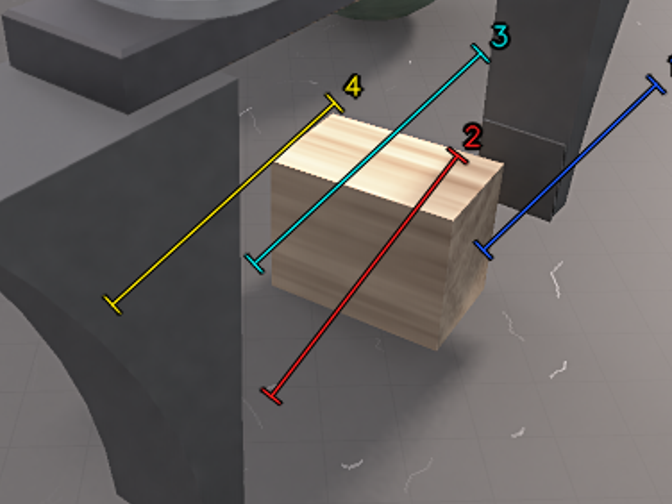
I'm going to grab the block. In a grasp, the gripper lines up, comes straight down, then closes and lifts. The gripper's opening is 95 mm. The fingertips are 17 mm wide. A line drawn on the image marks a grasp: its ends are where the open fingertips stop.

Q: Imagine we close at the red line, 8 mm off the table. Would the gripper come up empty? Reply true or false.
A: false
